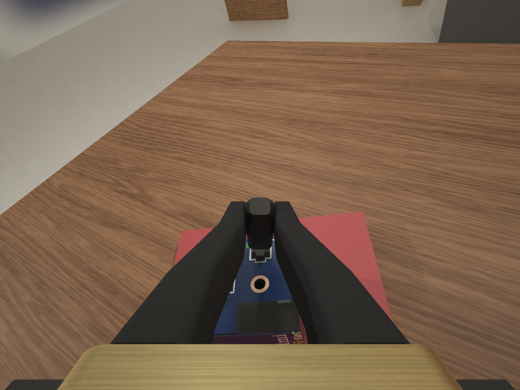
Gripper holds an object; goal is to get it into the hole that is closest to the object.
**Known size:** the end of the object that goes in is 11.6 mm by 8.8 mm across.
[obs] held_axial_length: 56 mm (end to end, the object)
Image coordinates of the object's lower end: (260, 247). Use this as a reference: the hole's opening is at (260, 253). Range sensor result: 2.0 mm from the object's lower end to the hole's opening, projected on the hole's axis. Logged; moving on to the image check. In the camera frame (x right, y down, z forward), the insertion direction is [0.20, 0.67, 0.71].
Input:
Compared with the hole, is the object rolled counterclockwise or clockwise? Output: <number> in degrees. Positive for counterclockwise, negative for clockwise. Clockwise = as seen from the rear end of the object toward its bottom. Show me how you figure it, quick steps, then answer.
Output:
Across its bottom, its midline runs from (250, 247) to (269, 247)
Matched to the hole, that would run from (250, 247) to (269, 247)
So it's rolled about 0°
Answer: 0
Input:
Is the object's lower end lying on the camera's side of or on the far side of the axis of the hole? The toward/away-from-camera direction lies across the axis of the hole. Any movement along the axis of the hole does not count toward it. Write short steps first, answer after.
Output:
Bottom at (260, 247), hole at (260, 253)
Gap along the axis ≈ 2.0 mm
Pushed straight in, it lands at (260, 248)
Its miss has a component of 3.9 px away from the camera
Scale that way ≈ 1.33 px/mm
Offset = 3.9 / 1.33 = 2.9 mm
Answer: Far side
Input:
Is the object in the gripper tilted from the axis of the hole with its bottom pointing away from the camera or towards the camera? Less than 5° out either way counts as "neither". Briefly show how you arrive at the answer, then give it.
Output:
Bottom at (260, 247)
50 mm back along its center line: (260, 211)
If it were straight, that would be at (240, 193)
The difference has a component of 20.9 px towards the camera
At about 1.45 px/mm, that's 20.9 / 1.45 = 14.4 mm
Its rear end leans asin(14.4 / 50) = 17° that way, so its bottom points away from the camera
Answer: Away
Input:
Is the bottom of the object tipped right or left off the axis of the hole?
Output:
Left
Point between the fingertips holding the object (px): (259, 218)
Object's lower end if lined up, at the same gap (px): (259, 251)
